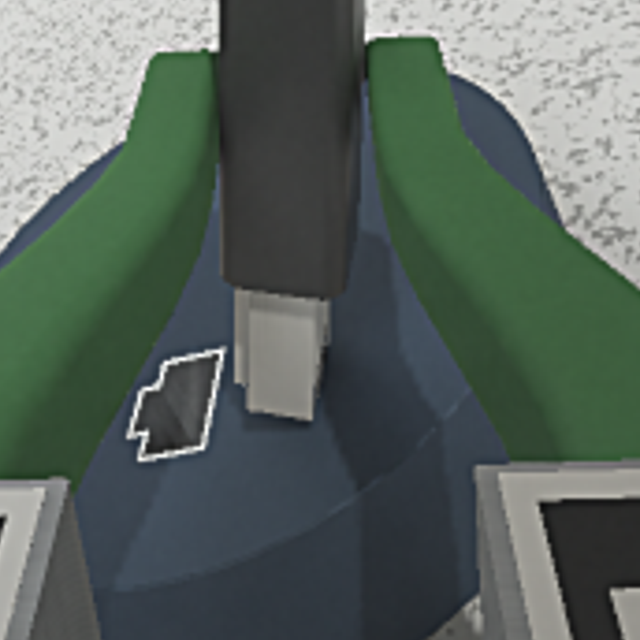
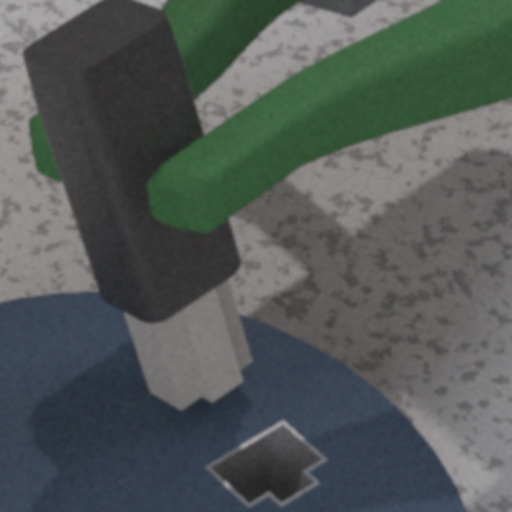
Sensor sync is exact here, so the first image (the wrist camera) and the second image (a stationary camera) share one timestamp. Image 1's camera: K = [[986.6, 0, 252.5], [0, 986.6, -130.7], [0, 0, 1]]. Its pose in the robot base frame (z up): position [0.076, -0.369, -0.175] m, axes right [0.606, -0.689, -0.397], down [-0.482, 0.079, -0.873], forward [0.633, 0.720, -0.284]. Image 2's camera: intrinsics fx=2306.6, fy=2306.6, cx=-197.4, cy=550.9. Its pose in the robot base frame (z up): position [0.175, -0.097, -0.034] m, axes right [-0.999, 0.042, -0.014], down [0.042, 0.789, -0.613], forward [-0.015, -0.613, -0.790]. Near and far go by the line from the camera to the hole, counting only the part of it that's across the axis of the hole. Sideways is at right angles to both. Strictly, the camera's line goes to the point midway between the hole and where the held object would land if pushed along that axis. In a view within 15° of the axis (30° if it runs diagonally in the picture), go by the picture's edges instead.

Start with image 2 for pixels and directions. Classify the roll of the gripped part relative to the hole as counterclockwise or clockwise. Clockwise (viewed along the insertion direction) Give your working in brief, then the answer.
Across its tip, its midline runs from (166, 402) to (237, 354)
Matched to the hole, that would run from (167, 403) to (235, 354)
So it's rolled about 3° clockwise
Answer: Clockwise
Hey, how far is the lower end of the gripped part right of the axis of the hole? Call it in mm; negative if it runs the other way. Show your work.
Tip at (201, 378), hole at (266, 463)
Gap along the axis ≈ 2.1 mm
Pushed straight in, it lands at (199, 389)
Its miss has a component of 80.0 px left
Scale that way ≈ 8.05 px/mm
Offset = 80.0 / 8.05 = 9.9 mm
Answer: -9.9
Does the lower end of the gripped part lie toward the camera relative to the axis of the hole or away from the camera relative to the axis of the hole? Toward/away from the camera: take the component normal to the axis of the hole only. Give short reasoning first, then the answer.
Image 2: tip at (201, 378), hole at (266, 463)
Image 1: tip at (290, 375), hole at (183, 403)
Let g be the gap along the axis, d the offset away from image 2's camera, and s the offset to the right in image 2
s ≈ -9.9 mm
In image 2 it looks 8.9 mm out along the axis: 0.66 g + 0.75 d + 0.02 s = 8.9
In image 1 it looks -4.3 mm out along the axis: 0.77 g - 0.64 d - 0.05 s = -4.3
Solving: g = 2.2 mm, d = 10.2 mm
Answer: Away
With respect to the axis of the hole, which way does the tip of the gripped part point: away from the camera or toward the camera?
Toward
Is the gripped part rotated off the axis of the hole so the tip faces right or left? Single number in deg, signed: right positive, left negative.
22
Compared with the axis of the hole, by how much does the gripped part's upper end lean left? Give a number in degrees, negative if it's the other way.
22
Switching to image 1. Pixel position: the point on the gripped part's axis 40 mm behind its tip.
(295, 23)
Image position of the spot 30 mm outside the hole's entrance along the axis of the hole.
(62, 194)
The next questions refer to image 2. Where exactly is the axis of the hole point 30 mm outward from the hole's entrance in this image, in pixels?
(304, 294)
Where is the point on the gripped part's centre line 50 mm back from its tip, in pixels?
(94, 36)
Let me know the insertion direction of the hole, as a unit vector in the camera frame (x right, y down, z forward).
[0.01, 0.61, 0.79]
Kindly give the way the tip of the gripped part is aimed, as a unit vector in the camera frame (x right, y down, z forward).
[0.35, 0.74, 0.58]
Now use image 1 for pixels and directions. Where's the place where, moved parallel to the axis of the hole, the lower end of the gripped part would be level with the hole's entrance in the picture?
(298, 390)
